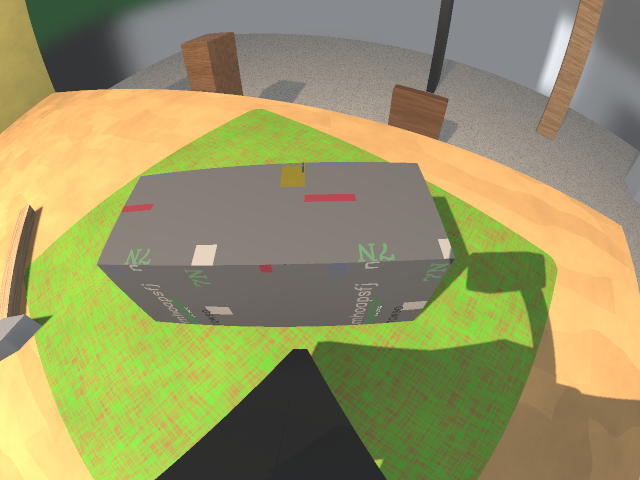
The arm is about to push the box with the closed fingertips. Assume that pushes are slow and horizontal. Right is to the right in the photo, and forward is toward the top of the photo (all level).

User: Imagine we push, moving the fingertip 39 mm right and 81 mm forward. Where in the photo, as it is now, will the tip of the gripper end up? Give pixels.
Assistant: (365, 233)

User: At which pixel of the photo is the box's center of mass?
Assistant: (272, 249)

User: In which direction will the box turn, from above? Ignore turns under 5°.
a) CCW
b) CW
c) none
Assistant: a

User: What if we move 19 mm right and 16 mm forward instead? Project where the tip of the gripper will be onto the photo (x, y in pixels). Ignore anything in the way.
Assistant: (338, 329)
